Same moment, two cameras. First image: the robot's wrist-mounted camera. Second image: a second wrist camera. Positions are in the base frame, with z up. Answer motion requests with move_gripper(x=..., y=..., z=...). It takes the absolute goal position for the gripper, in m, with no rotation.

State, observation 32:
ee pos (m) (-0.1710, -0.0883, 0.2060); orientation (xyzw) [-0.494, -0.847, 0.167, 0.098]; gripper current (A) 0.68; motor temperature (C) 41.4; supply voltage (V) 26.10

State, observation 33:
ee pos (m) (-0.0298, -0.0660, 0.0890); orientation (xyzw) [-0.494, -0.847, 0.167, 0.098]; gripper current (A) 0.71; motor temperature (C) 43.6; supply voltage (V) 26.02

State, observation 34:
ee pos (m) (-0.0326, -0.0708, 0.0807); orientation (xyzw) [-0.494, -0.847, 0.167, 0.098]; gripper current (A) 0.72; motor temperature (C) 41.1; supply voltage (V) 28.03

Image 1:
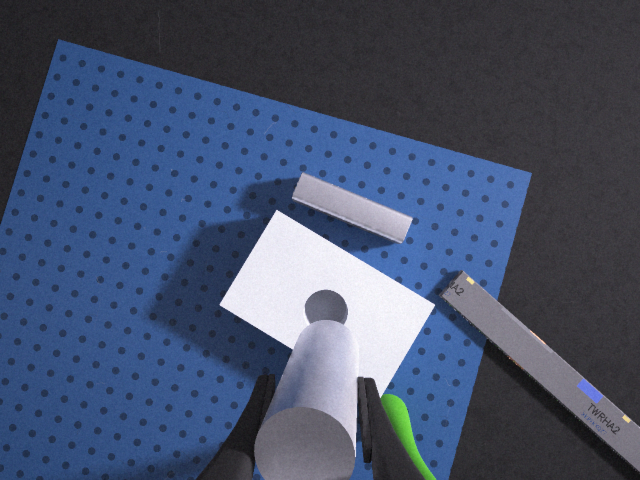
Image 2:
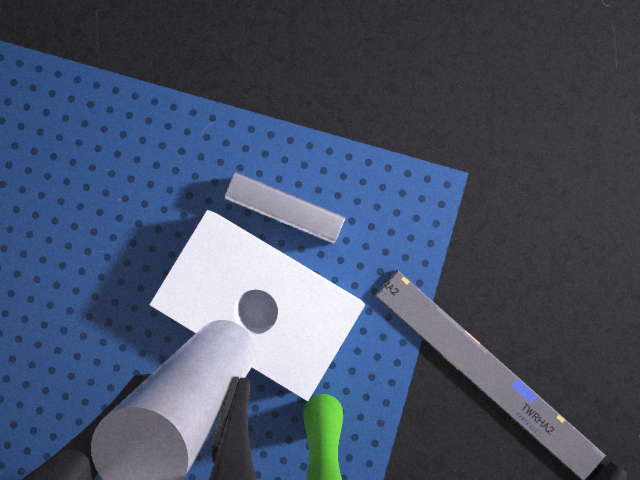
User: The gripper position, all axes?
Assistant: (-0.0326, -0.0708, 0.0807)
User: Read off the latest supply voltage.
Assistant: 28.03 V
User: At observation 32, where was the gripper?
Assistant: (-0.1710, -0.0883, 0.2060)
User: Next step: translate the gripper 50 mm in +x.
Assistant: move_gripper(x=0.0174, y=-0.0708, z=0.0807)
